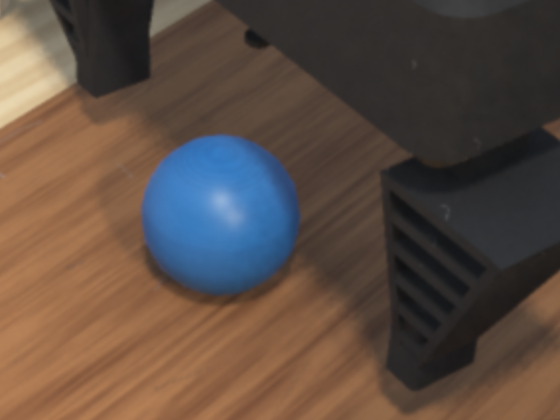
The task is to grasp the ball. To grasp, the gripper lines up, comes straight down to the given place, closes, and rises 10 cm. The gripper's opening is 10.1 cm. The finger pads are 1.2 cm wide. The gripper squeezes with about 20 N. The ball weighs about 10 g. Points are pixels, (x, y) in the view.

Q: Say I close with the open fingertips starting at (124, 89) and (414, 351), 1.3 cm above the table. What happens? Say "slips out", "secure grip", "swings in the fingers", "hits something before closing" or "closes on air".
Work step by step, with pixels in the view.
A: Way in: clear.
The fingers overlap it by 1.8 cm from their tips.
Width at the pads: 3.0 cm
Once gripped, the pads press on it about 10° from head-on.
Weight: about 10 g
Center of mass: (220, 215), 0.9 cm horizontally from the middle of where it's gripped
The pads can hold that.
Answer: secure grip
